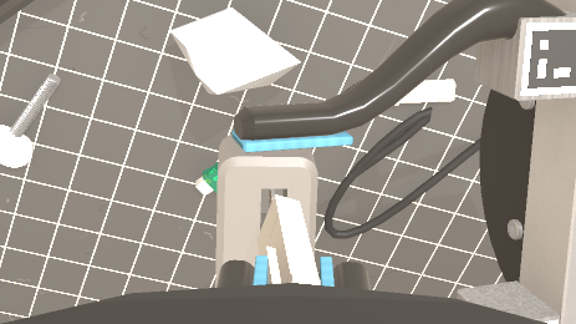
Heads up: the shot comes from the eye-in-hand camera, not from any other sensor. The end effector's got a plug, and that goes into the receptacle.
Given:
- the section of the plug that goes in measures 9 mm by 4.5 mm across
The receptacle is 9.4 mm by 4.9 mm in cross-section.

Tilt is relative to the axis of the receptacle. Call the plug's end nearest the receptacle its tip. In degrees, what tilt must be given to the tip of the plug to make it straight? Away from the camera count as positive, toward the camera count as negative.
+5.7°
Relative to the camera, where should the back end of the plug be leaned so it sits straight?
Toward the camera
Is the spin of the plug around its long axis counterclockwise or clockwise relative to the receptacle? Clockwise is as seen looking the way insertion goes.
Clockwise
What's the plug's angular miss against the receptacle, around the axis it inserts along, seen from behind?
17.9 degrees clockwise
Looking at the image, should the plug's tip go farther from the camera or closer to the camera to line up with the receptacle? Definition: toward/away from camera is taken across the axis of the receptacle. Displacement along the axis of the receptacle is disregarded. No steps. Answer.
Farther
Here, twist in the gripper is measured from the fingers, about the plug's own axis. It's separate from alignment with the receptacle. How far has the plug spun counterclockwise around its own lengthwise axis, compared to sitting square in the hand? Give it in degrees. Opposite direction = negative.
-19.7
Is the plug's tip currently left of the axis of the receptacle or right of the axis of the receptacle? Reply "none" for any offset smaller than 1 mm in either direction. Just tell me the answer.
none
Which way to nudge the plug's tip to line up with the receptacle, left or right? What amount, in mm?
0.6 mm left
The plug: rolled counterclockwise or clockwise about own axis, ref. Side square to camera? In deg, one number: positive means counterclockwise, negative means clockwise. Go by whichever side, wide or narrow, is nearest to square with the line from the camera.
-30.0
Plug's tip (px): (277, 219)
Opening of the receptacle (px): (273, 212)
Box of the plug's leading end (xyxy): [256, 193, 299, 245]
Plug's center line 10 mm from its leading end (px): (283, 249)
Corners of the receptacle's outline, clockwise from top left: (261, 188), (287, 188), (285, 235), (259, 235)
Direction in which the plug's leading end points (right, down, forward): [-0.11, -0.29, 0.95]
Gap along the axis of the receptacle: 12.4 mm
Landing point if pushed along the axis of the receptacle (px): (274, 193)
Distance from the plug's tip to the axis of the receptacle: 3.8 mm
